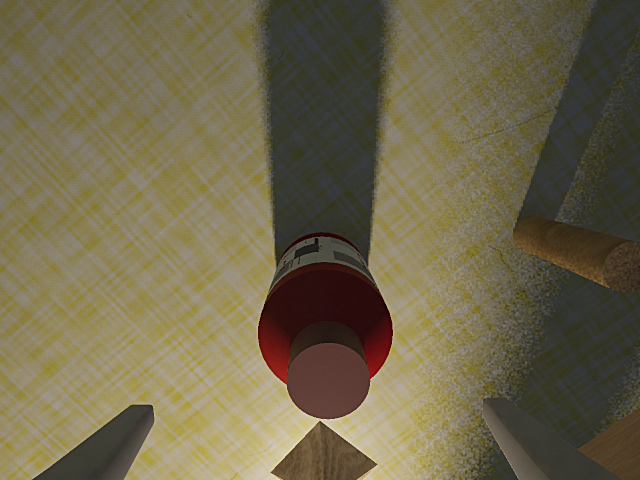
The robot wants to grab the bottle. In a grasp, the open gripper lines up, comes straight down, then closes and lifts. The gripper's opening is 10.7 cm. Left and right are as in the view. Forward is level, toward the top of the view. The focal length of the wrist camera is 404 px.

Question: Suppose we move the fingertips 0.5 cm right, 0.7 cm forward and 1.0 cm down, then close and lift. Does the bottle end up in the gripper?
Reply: Yes

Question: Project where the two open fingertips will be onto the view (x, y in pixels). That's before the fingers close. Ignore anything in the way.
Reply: (179, 377) and (486, 371)
